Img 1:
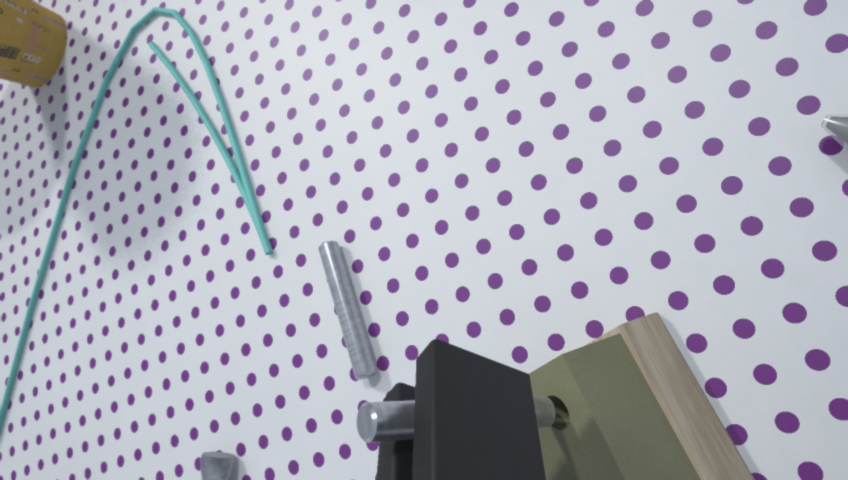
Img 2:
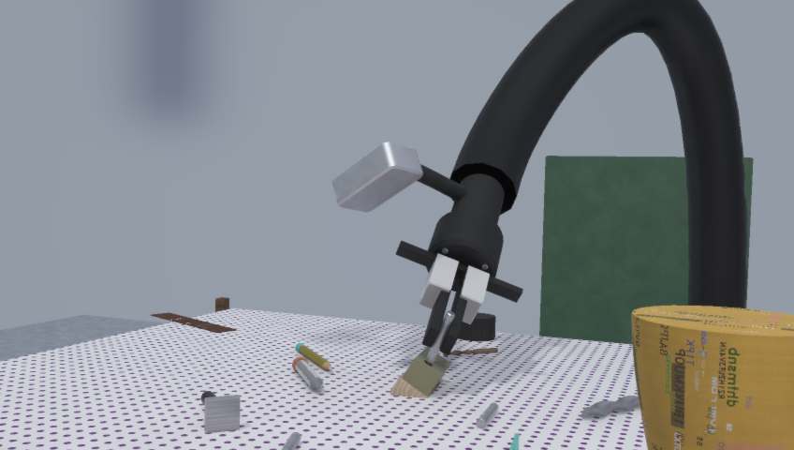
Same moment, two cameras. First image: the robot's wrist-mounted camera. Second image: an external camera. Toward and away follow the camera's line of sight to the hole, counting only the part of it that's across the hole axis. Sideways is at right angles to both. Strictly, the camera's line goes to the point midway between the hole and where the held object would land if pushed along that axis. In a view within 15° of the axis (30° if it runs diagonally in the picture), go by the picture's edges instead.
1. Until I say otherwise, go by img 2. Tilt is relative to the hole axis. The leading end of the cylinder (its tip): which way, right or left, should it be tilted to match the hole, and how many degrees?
Left, 9°

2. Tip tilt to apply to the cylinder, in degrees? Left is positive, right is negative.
+9°

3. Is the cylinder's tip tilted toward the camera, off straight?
No.

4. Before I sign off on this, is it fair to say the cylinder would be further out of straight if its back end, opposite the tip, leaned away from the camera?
No

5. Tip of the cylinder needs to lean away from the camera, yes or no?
No

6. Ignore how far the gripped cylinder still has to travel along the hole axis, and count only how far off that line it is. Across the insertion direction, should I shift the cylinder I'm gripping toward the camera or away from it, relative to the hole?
I should shift it away from the camera.
